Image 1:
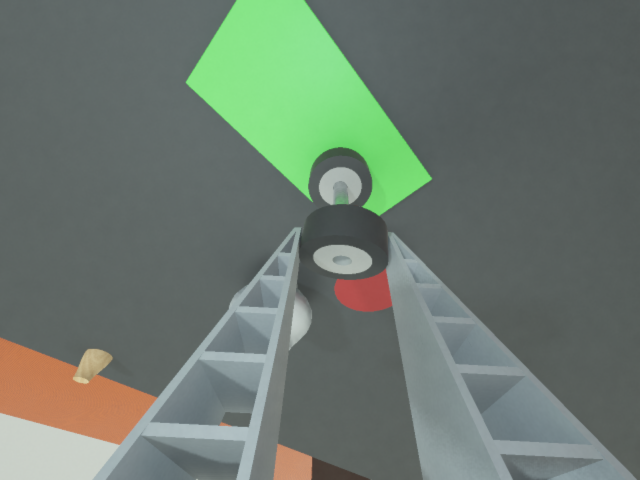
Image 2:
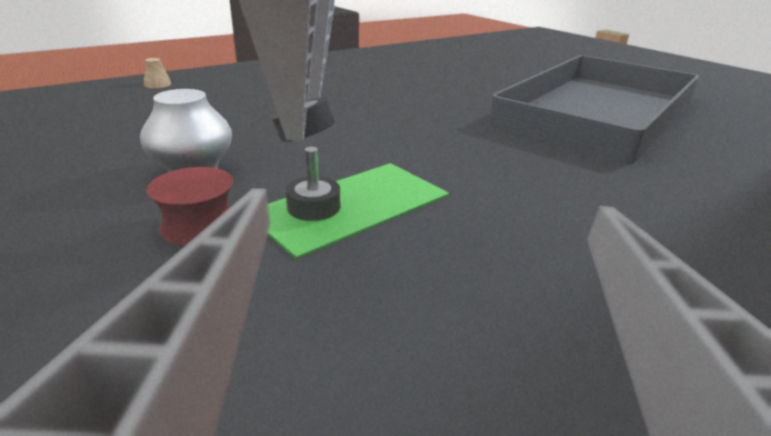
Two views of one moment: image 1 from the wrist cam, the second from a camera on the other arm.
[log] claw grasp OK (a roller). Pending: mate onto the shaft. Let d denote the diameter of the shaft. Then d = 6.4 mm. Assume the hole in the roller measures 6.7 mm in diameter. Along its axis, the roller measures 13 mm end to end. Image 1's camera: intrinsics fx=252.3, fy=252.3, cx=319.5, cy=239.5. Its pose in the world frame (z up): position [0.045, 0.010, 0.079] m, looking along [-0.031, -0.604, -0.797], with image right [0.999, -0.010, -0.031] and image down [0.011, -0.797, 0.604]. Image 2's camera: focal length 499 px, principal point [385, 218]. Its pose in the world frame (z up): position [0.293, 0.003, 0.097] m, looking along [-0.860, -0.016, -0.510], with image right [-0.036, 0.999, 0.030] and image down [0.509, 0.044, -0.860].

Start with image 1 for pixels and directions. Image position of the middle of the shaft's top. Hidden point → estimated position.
[342, 213]
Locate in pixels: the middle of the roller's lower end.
[345, 230]
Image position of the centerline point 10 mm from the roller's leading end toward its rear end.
[342, 253]
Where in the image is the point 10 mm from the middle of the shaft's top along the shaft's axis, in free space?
[343, 227]
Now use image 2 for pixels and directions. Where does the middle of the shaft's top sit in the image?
[311, 149]
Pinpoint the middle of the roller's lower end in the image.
[308, 131]
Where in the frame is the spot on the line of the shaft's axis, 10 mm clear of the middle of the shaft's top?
[310, 131]
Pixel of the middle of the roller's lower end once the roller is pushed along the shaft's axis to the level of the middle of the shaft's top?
[309, 149]
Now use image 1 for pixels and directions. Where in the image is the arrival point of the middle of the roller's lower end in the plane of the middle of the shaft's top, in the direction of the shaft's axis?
[343, 215]
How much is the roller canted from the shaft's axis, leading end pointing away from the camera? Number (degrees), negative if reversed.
-18.8
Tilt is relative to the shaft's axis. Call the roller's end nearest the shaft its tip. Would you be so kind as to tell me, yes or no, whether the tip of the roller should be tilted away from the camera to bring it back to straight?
Yes
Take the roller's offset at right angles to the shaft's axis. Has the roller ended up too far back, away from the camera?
Yes
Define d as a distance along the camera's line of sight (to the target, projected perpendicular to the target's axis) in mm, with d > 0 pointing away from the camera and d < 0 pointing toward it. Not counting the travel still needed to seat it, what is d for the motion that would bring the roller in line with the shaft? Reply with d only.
-1.0
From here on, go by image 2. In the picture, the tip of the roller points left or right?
right
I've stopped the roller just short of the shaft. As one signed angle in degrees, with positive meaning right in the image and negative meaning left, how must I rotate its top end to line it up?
17.9°
